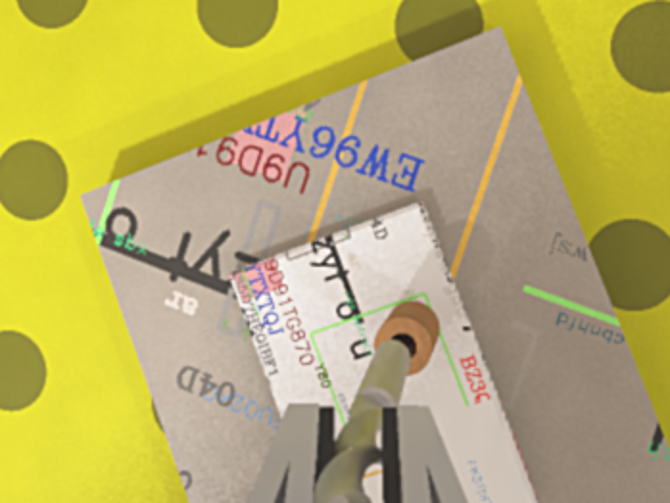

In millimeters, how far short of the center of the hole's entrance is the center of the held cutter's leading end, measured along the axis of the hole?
Hard to tell when looking along the axis: about 41 to 61 mm. A side view would settle it.

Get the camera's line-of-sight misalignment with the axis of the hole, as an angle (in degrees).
14°

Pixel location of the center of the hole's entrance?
[402, 347]

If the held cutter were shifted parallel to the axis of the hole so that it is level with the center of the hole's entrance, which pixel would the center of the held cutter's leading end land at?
[423, 301]

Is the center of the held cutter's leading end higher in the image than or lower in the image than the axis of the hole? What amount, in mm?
higher, 8.8 mm

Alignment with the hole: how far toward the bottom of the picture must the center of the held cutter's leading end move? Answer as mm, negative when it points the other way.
8.8

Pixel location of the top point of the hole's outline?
[402, 332]

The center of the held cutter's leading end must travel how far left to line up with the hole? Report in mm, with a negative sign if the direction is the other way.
4.0

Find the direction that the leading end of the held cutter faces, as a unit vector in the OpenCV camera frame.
[0.16, 0.02, 0.99]

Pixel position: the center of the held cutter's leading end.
[392, 357]
